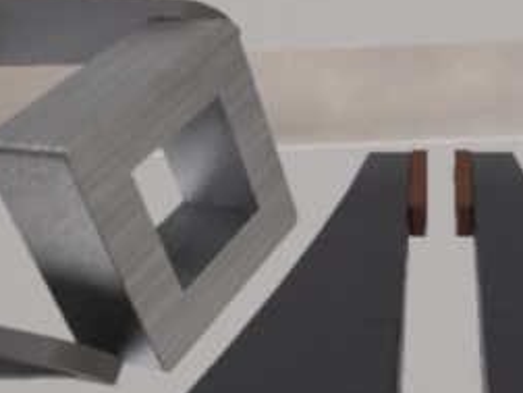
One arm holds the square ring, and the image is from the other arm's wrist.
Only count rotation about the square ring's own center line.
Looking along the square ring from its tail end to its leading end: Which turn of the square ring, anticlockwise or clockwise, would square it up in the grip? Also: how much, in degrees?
32° clockwise
